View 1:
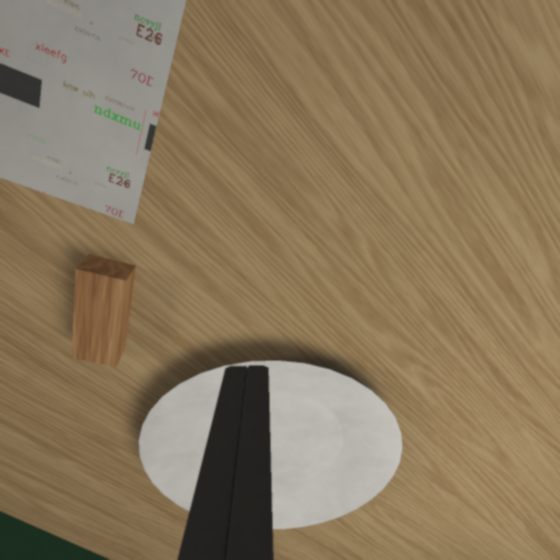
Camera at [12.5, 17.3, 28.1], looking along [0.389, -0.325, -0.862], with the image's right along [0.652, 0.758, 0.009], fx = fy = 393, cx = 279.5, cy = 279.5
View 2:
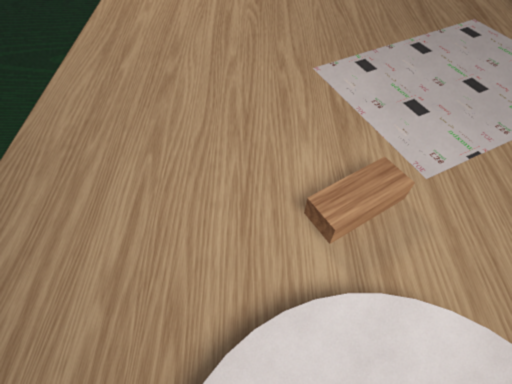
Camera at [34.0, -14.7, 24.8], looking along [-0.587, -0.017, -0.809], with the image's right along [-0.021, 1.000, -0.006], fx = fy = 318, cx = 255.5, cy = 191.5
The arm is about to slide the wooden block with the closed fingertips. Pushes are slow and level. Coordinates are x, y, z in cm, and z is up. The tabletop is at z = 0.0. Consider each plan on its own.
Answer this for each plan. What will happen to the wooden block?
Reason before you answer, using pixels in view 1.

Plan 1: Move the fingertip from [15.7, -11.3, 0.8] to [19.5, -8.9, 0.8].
Center of mass: [103, 313]
Path: [51, 331] to [104, 342]
Looking along the push, its line passes 3.5 cm right of the center of mass.
Pushing on the right turns it counterclockwise.
Answer: It slides, and turns counterclockwise by about 25° (seen from above).

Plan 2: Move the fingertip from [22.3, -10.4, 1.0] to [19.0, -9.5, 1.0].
Center of mass: [103, 313]
Path: [118, 369] to [94, 343]
Looking along the push, its line passes 2.9 cm left of the center of mass.
Pushing on the left turns it clockwise.
Answer: It slides, and turns clockwise by about 10° (seen from above).

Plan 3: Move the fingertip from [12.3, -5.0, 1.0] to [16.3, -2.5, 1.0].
Center of mass: [103, 313]
Path: [58, 263] to [120, 278]
Looking along the push, its line passes 3.6 cm left of the center of mass.
Pushing on the left turns it clockwise.
Answer: It slides, and turns clockwise by about 35° (seen from above).

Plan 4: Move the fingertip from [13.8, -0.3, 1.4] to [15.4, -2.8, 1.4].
Center of mass: [103, 313]
Path: [108, 242] to [105, 275]
The line of the push goes through the center of mass.
That leaves almost no lever to turn it.
Answer: It slides along with almost no turn.

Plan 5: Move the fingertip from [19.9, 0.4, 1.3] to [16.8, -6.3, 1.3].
Center of mass: [103, 313]
Path: [177, 288] to [94, 309]
Looking along the push, its line passes 0.5 cm right of the center of mass.
Pushing on the right turns it counterclockwise.
Answer: It slides, and turns counterclockwise by about 20° (seen from above).

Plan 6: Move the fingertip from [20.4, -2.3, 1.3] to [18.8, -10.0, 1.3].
Center of mass: [103, 313]
Path: [159, 311] to [87, 347]
Looking along the push, its line passes 2.1 cm left of the center of mass.
Pushing on the left turns it clockwise.
Answer: It slides, and turns clockwise by about 30° (seen from above).
